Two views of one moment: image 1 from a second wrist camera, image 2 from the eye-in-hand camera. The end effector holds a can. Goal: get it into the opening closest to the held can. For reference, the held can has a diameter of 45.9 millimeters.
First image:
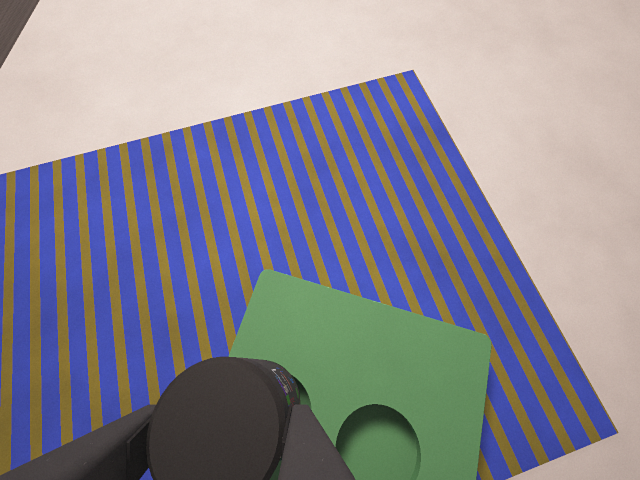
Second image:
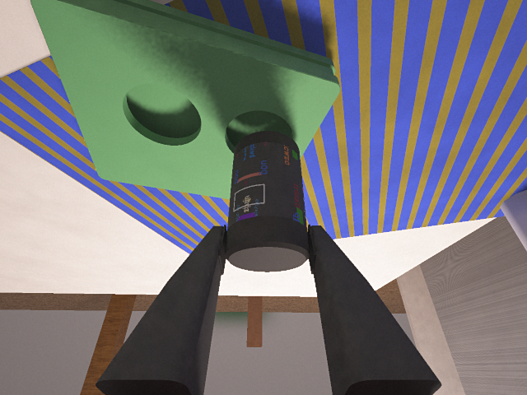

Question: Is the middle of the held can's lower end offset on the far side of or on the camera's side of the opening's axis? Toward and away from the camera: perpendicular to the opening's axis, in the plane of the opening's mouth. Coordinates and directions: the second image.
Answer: far side
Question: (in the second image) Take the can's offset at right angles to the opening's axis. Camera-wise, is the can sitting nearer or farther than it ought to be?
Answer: farther
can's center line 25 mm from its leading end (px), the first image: [250, 409]
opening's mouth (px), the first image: [270, 414]
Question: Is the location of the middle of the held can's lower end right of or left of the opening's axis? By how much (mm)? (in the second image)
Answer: 5.4 mm right
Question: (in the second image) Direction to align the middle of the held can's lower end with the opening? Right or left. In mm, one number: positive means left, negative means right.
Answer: 5.4
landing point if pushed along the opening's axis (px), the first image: [262, 401]
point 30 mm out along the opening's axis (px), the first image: [260, 425]
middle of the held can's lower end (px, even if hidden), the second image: [266, 153]
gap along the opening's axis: 7.4 mm
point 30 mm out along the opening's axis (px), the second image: [258, 172]
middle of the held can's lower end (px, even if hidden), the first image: [259, 403]
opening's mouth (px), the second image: [259, 139]
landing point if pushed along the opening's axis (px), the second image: [266, 146]
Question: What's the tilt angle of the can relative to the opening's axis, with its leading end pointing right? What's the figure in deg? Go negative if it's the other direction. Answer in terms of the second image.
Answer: 0
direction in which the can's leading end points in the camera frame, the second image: [0.00, -0.85, 0.53]
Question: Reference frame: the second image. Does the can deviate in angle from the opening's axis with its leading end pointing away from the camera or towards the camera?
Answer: towards
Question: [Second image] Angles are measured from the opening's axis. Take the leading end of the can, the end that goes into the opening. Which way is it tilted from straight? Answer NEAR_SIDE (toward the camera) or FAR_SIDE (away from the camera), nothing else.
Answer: NEAR_SIDE
